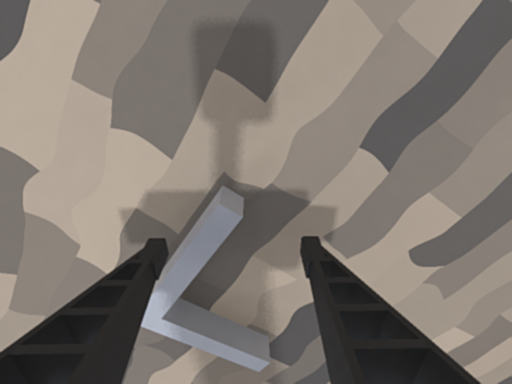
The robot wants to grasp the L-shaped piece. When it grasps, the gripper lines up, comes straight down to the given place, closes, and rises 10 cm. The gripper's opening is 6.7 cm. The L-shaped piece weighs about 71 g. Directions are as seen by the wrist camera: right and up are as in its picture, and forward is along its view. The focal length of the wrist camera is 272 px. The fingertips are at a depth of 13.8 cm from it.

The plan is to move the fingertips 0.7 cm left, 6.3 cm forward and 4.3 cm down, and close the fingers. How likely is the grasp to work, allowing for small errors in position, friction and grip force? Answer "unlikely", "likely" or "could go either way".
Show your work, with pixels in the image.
Open fingertips: [185, 288] and [276, 287]
Their height above the table: 1.0 cm
Way in: a finger hits the L-shaped piece at [178, 296].
Answer: unlikely

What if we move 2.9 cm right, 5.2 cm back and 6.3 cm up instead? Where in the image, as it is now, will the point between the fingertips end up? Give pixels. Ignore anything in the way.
[313, 78]
